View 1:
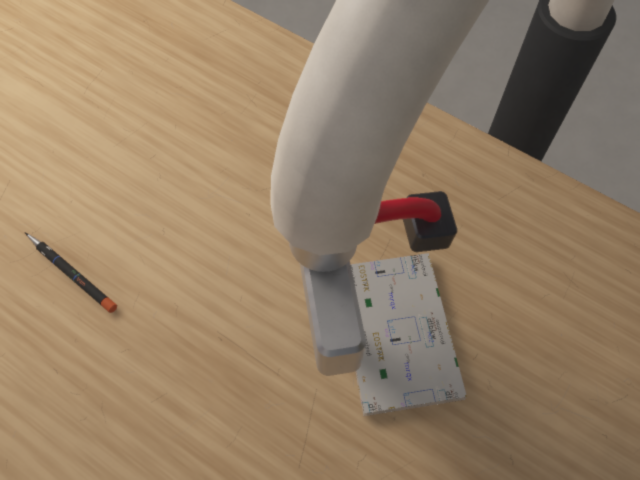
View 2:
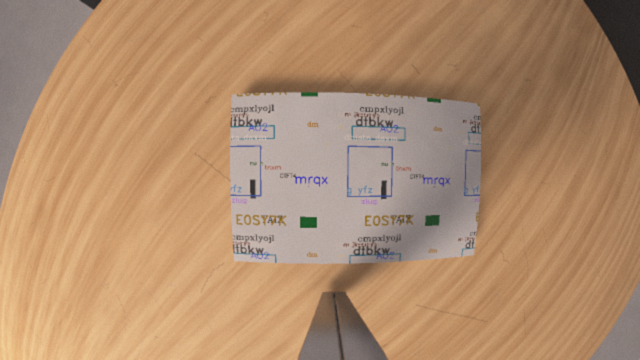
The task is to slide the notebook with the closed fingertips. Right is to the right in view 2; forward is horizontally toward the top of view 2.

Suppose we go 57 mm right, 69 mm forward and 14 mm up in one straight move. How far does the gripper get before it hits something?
About 27 mm
